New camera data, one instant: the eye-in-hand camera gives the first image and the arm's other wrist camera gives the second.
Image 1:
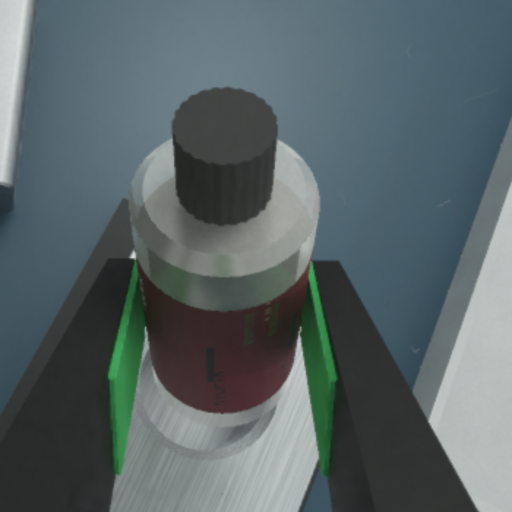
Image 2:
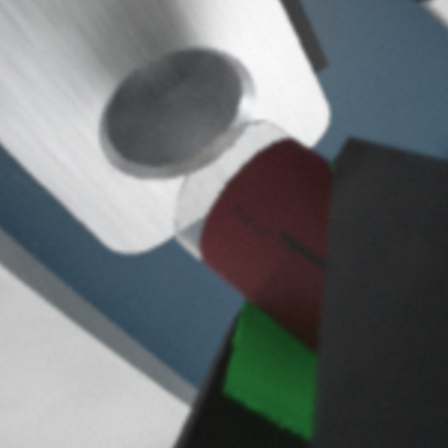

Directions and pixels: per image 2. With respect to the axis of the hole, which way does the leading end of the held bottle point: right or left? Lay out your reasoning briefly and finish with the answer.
Leading end at [222, 179]
20 mm back along its center line: [311, 246]
If it were straight, that would be at [273, 266]
The difference has a component of 43.1 px right
At about 6.46 px/mm, that's 43.1 / 6.46 = 6.7 mm
Its tail end leans asin(6.7 / 20) = 20° that way, so its leading end points left
So: left
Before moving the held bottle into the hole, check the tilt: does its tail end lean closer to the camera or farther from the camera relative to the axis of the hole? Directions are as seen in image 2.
farther
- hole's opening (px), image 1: [207, 380]
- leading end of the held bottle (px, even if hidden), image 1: [222, 365]
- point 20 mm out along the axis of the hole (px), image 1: [231, 365]
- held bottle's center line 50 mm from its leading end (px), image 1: [224, 197]
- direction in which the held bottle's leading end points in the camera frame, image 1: [-0.01, 0.60, 0.80]
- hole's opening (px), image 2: [179, 117]
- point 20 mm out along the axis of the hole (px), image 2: [221, 191]
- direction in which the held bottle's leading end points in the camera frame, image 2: [-0.74, -0.53, 0.41]
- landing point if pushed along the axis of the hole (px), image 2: [184, 113]
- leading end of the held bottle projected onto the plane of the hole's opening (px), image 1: [201, 379]
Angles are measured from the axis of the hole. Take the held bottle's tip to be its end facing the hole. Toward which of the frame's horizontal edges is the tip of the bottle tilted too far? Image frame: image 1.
Toward the bottom edge
